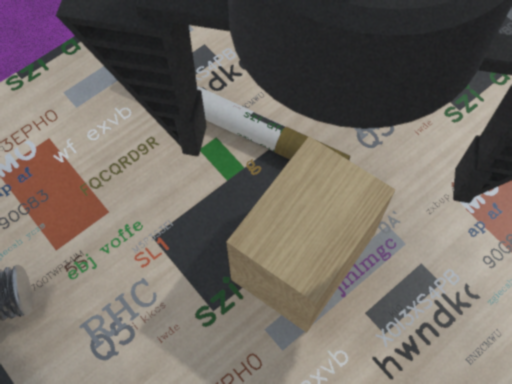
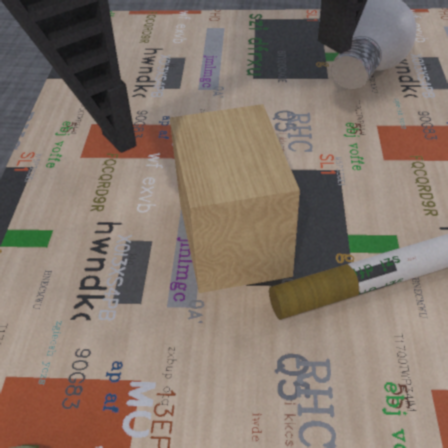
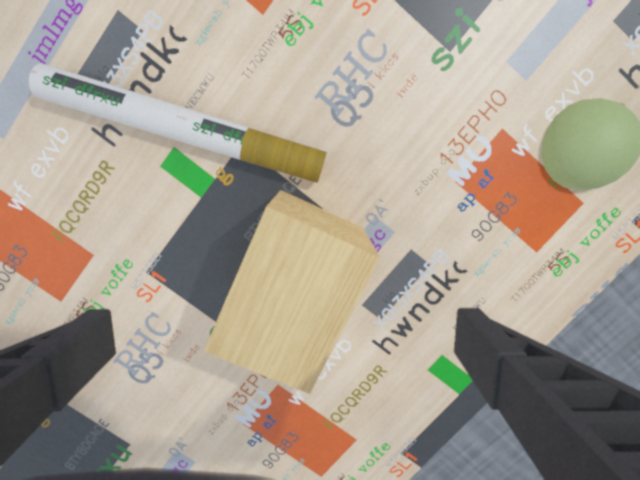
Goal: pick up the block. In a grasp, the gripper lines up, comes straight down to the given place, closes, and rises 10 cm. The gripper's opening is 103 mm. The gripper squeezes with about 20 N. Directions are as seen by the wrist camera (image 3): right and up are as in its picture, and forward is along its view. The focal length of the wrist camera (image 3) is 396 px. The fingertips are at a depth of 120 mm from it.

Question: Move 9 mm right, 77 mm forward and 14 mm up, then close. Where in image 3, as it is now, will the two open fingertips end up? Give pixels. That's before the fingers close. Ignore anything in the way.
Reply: (212, 267) and (419, 267)

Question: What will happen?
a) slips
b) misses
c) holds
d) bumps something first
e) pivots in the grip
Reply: c
